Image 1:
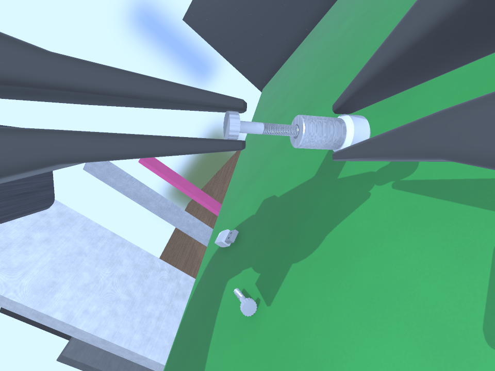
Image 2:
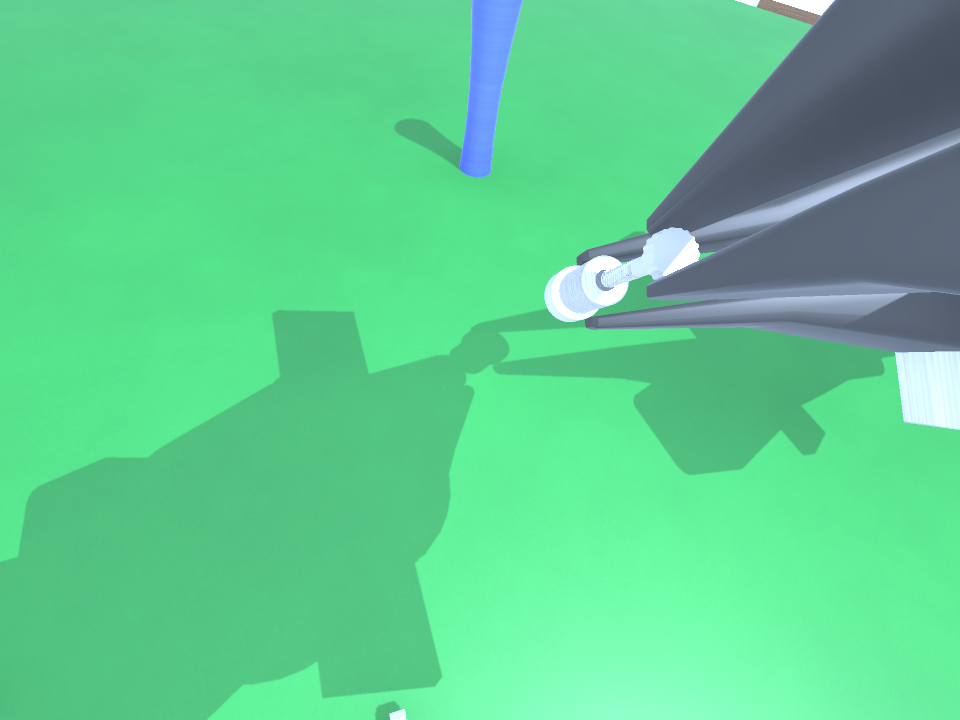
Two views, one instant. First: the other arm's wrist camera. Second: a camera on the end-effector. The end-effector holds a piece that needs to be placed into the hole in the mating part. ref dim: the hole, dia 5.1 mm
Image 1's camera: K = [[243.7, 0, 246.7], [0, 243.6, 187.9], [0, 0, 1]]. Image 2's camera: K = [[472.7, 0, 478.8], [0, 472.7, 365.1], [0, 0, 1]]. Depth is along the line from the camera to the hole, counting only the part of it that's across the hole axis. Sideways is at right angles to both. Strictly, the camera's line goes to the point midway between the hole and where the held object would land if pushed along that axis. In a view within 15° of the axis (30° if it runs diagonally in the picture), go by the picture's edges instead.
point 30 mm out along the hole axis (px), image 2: (680, 247)
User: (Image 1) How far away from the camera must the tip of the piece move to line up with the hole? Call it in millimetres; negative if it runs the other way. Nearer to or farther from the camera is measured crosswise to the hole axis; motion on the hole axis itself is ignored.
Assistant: 0.4
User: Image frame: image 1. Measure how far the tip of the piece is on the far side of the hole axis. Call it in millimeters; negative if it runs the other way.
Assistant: -0.4
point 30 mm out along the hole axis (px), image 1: (211, 126)
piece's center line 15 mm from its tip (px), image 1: (256, 128)
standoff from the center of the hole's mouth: 0.3 mm
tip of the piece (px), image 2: (608, 279)
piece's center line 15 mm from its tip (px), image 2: (644, 265)
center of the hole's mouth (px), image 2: (605, 280)
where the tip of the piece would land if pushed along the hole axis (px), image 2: (607, 279)
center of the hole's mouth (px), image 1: (296, 131)
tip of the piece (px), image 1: (296, 131)
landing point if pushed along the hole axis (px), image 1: (296, 131)
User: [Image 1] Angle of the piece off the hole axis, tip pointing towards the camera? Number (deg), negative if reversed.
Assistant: -4
